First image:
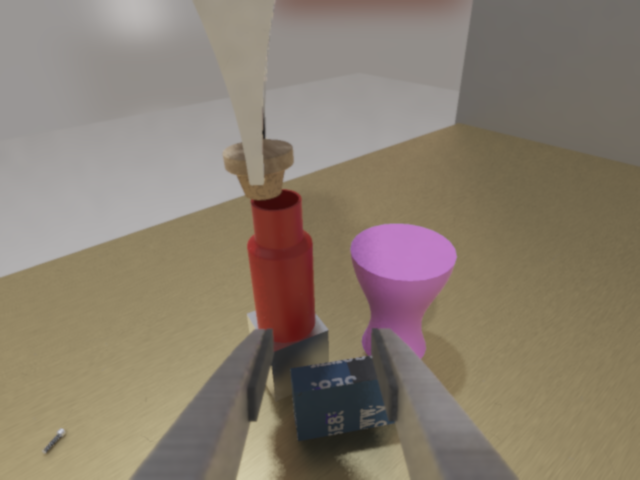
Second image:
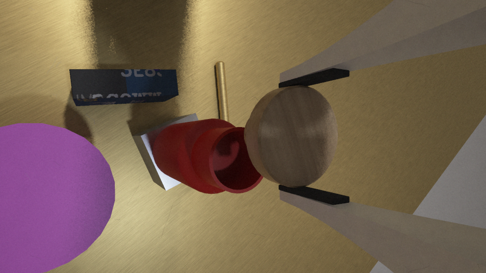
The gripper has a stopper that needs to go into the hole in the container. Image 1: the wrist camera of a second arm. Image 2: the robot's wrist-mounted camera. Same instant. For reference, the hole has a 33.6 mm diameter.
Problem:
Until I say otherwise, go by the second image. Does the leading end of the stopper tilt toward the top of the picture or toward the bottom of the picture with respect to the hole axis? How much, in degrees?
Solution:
Up, 3°
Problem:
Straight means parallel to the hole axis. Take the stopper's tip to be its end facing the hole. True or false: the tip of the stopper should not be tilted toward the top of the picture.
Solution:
True
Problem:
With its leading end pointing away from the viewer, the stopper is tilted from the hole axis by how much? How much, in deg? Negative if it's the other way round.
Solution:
-2
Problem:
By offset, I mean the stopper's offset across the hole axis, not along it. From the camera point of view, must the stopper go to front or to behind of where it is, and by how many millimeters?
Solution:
To front, 7 mm
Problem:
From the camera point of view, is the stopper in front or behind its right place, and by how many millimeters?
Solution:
Behind, 7 mm
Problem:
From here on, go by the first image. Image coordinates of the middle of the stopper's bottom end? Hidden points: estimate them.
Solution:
[263, 192]
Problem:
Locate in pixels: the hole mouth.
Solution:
[276, 199]
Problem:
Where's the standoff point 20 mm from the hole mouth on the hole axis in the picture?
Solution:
[274, 174]
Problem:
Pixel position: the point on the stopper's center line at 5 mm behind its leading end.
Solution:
[262, 185]
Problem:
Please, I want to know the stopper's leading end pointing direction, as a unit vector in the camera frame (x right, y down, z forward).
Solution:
[0.05, 0.88, 0.48]
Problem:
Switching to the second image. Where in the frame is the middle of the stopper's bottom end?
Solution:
[264, 133]
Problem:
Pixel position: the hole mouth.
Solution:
[240, 160]
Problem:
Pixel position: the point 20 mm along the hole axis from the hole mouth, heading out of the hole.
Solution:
[258, 163]
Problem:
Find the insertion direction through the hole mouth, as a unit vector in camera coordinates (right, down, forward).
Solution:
[-0.47, 0.00, 0.88]
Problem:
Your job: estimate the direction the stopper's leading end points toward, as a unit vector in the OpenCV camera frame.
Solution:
[-0.49, -0.06, 0.87]
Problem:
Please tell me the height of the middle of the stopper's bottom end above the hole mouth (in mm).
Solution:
13 mm
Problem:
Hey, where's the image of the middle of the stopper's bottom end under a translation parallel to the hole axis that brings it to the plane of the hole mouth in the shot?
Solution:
[252, 133]
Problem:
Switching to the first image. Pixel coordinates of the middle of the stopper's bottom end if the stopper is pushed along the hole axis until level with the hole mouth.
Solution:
[264, 209]
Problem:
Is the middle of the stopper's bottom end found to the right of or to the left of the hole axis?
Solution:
Left
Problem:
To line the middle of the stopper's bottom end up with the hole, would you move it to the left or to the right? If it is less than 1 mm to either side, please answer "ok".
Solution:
Right
